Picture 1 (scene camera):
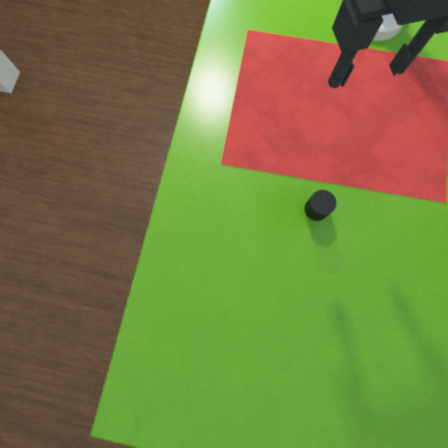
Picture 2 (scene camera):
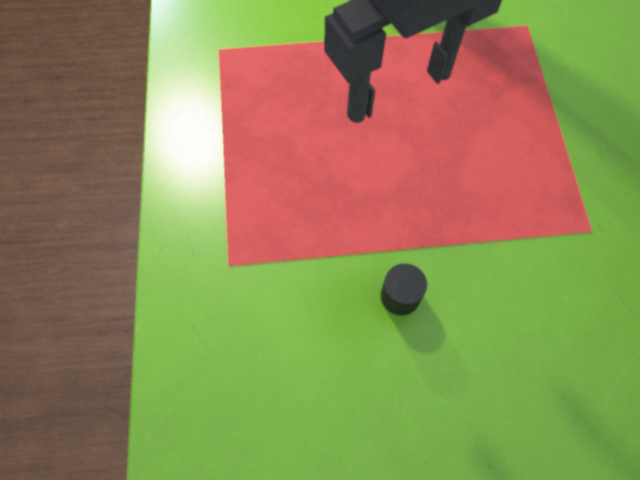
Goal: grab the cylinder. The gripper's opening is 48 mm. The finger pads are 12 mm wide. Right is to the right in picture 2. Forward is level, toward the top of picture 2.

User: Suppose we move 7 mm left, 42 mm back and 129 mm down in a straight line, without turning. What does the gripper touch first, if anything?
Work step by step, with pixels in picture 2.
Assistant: Path of the gripper's tip: (399, 94) to (372, 239)
Height above the table: 174 mm to 44 mm
Nothing is in the way.
Answer: Nothing
